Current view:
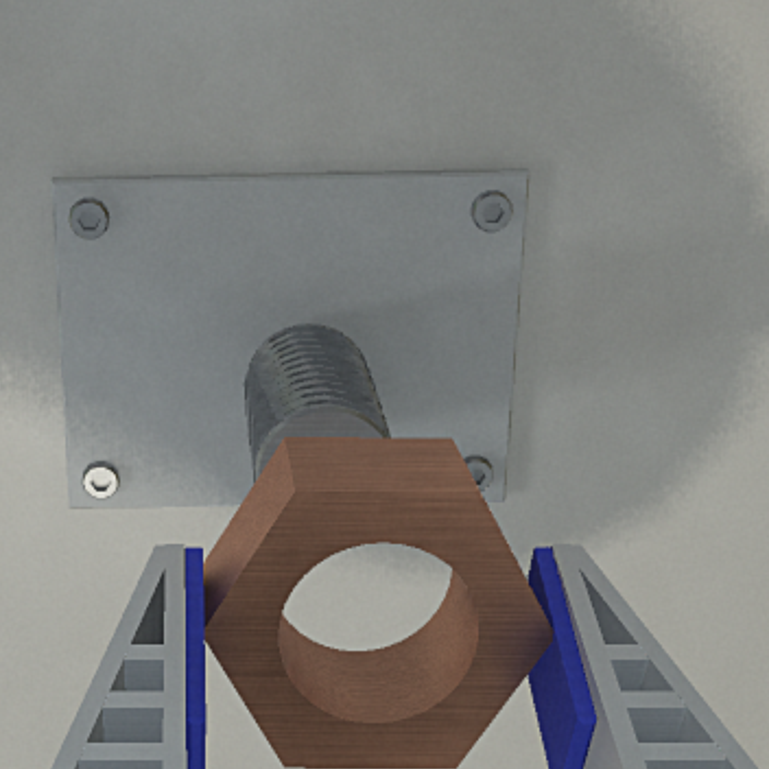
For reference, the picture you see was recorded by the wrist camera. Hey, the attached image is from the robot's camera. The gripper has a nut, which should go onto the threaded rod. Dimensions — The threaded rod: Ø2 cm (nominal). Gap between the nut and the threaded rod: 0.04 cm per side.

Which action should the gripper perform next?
Swing the nut's back end 3° farther from the camera, pivoting on its leading end. Move the nut 1.6 mm left and 1.5 mm farther from the camera. Then guide it straight on.
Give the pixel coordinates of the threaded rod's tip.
(326, 474)
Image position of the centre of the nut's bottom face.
(360, 569)
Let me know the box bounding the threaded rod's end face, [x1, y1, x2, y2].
[259, 411, 393, 535]
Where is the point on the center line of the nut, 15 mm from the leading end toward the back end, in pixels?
(376, 626)
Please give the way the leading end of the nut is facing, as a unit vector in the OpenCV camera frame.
[0.00, -0.38, 0.93]
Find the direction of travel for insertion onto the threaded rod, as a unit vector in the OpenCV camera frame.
[0.01, -0.42, 0.91]
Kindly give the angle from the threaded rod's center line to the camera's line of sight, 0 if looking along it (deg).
23°
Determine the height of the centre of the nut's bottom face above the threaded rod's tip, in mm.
32.1 mm
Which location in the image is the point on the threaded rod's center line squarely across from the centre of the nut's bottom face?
(349, 583)
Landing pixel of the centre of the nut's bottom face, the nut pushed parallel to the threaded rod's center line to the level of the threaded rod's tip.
(336, 462)
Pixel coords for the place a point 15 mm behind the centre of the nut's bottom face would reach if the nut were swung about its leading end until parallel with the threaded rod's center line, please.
(375, 633)
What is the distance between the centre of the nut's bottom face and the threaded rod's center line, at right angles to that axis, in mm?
2.2 mm
